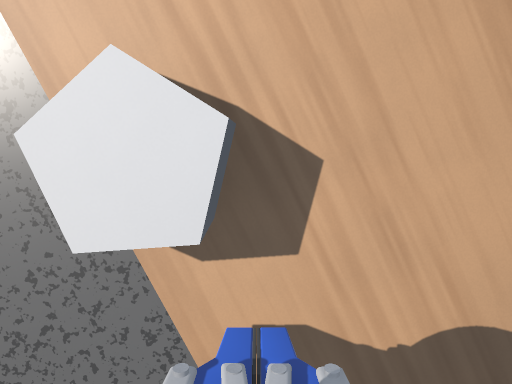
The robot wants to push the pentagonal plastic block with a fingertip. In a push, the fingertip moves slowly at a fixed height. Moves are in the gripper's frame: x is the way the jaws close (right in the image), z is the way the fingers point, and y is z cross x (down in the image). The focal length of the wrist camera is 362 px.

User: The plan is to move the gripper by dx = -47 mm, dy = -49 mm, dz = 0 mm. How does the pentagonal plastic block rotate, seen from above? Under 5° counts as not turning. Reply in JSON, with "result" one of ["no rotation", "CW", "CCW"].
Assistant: {"result": "CW"}

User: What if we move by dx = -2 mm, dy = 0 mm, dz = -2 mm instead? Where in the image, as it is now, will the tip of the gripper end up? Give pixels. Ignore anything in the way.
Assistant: (251, 346)

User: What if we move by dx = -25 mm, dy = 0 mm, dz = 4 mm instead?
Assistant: (188, 336)

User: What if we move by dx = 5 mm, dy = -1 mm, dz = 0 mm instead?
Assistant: (271, 341)
